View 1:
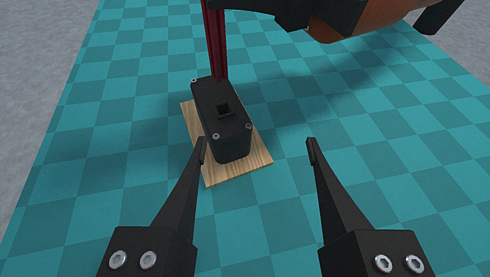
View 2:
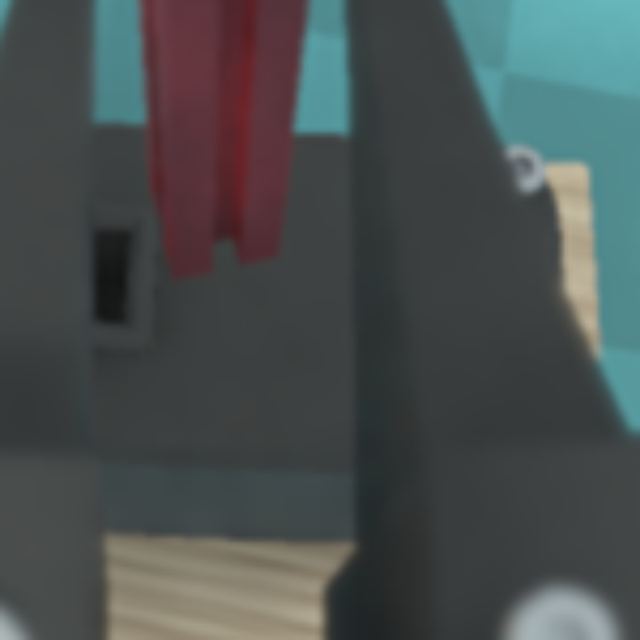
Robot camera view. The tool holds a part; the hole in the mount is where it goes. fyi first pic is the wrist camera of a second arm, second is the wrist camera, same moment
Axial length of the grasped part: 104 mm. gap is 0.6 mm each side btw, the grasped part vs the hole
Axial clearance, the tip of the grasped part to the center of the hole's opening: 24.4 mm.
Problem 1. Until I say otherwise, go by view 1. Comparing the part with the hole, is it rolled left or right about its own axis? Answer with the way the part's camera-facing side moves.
Right
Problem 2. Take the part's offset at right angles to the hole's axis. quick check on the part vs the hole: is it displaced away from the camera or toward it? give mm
away from the camera, 14.1 mm
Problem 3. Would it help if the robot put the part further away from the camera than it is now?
No
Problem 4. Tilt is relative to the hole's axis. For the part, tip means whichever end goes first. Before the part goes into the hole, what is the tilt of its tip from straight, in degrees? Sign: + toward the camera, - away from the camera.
-2°
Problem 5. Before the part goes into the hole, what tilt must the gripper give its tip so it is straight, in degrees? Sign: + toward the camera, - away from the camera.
+2°
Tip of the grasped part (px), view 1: x=219, y=77
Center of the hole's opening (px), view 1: x=223, y=108
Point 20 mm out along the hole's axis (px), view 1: x=222, y=92
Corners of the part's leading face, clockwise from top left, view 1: x=211, y=76, x=221, y=71, x=228, y=77, x=218, y=83
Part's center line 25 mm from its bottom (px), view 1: x=217, y=50
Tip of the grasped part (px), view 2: x=213, y=221
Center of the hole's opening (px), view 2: x=77, y=270
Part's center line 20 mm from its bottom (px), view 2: x=215, y=129
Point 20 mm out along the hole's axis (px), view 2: x=71, y=200
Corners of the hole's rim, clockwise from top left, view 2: x=30, y=219, x=132, y=226, x=125, y=321, x=20, y=314
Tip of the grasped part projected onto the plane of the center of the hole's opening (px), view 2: x=202, y=303
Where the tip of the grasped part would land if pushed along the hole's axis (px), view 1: x=222, y=97
